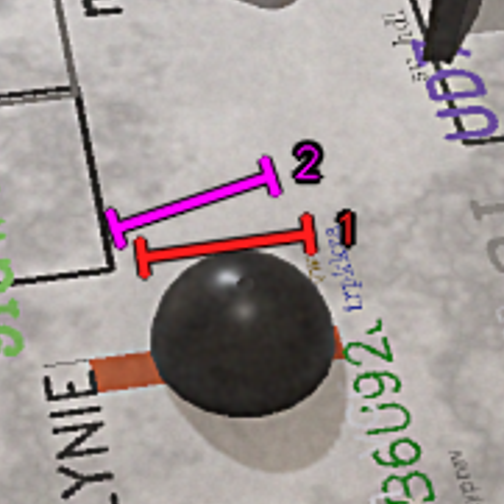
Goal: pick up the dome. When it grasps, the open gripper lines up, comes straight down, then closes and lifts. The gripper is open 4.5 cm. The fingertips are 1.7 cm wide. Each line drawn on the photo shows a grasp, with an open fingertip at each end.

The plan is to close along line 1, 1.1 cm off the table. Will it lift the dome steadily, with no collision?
No
